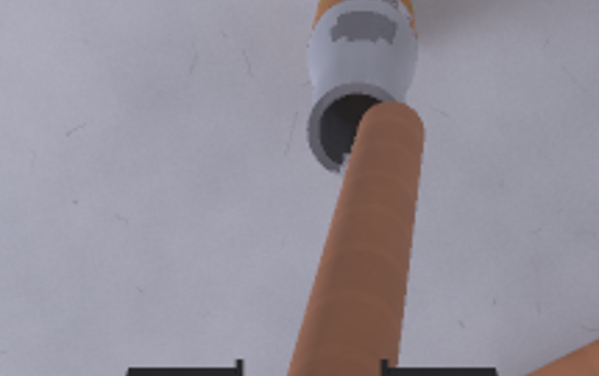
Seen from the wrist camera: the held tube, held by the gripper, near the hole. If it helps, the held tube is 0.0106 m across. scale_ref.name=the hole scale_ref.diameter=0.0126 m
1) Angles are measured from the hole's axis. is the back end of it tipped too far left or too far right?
left
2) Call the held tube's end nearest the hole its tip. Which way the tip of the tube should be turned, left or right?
It should be turned to the left.
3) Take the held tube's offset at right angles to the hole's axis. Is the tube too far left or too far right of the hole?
right
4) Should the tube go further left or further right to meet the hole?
left
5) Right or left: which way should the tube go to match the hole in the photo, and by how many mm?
Left, 5 mm
